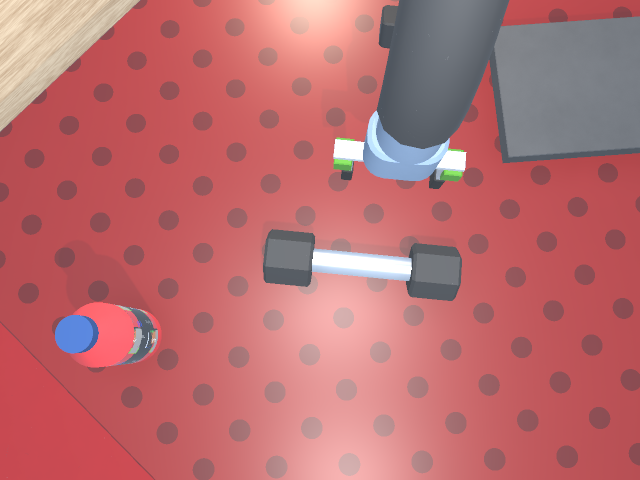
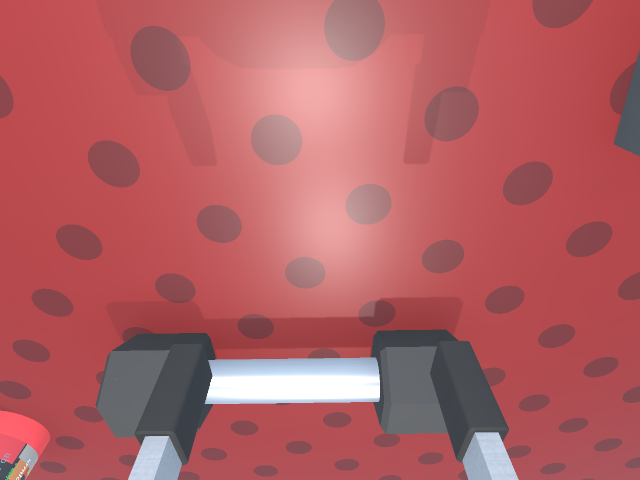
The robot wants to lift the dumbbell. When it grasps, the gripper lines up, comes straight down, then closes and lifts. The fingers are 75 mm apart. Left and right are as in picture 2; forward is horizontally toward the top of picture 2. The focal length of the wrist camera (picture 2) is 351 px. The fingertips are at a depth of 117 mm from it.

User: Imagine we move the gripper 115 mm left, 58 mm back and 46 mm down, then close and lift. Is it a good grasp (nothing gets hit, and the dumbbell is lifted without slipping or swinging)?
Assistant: No.

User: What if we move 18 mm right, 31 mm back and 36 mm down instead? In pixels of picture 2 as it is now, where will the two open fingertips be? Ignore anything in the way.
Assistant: [279, 337] and [438, 335]

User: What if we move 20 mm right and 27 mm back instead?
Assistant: [273, 405] and [472, 403]

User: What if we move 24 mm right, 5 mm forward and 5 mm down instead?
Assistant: [282, 338] and [504, 335]

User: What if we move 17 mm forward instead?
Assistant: [199, 325] and [442, 322]

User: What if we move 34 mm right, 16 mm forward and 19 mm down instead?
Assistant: [311, 286] and [522, 284]

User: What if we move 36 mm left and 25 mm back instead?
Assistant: [124, 403] and [325, 401]

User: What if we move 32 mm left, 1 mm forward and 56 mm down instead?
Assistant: [170, 257] and [331, 255]
